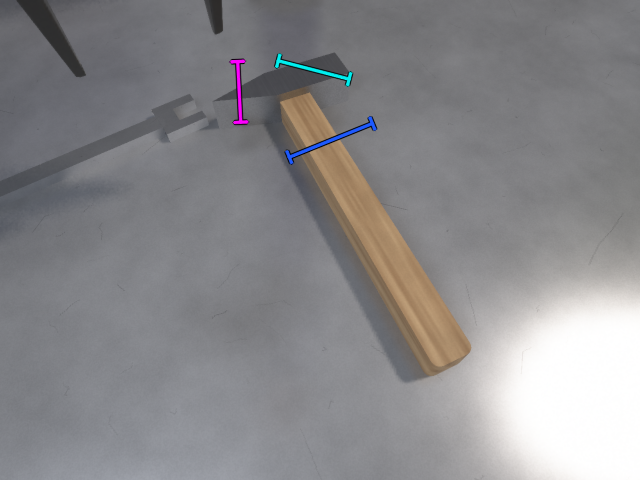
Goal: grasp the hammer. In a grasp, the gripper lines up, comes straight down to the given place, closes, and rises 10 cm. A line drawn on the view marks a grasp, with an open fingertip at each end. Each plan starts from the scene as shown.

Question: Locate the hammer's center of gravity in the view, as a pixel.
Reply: (299, 104)

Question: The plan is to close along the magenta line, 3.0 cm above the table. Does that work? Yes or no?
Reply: No

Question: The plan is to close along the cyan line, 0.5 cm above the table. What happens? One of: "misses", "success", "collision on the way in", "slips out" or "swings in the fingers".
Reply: slips out
